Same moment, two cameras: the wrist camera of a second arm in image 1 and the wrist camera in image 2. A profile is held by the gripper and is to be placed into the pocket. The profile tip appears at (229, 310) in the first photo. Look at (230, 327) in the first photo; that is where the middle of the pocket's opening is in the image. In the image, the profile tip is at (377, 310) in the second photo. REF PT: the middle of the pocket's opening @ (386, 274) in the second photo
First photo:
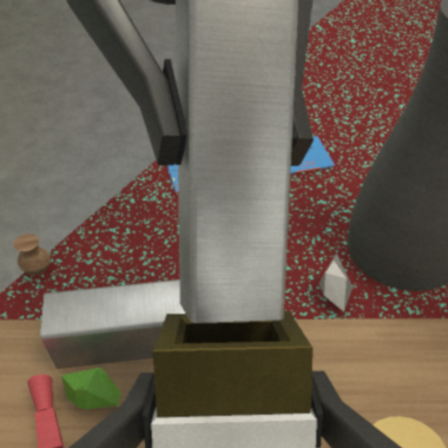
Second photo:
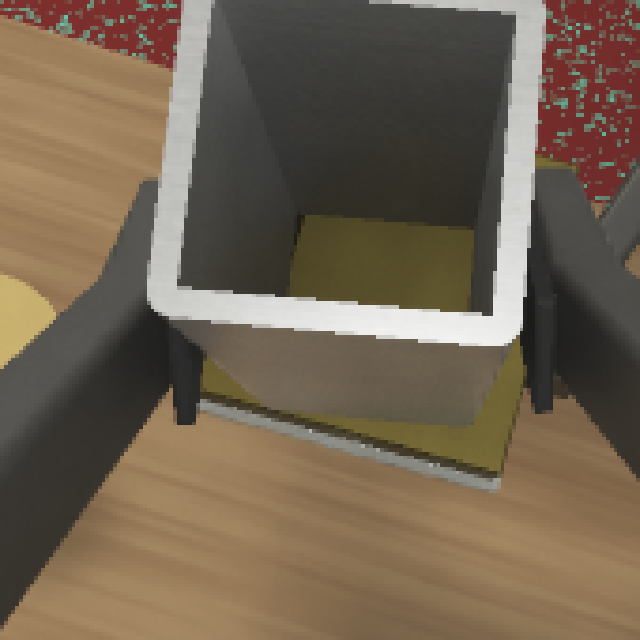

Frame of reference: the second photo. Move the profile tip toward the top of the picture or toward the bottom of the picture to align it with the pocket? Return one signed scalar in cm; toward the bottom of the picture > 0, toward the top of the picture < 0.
-0.57
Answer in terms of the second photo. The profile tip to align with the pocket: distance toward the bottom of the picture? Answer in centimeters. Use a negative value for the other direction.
-0.57
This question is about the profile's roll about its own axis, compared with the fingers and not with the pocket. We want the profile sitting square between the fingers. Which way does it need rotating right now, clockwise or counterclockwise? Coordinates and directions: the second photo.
It needs rotating counterclockwise, by 7°.
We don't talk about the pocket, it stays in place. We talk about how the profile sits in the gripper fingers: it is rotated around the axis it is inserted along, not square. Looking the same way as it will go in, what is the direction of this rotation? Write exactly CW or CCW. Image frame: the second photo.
CW
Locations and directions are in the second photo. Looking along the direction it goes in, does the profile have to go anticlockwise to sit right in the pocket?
No
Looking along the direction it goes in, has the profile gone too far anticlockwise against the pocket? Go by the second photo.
Yes
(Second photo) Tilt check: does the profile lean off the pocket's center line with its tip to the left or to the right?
Right
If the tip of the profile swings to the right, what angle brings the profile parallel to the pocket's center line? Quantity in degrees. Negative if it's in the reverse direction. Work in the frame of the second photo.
-2
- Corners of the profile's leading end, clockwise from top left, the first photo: (179, 302), (260, 300), (285, 319), (190, 323)
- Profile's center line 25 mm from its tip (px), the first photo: (230, 234)
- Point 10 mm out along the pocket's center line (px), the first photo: (230, 297)
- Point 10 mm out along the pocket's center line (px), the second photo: (387, 263)
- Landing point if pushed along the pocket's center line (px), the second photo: (377, 314)
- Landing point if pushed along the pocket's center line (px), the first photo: (229, 323)
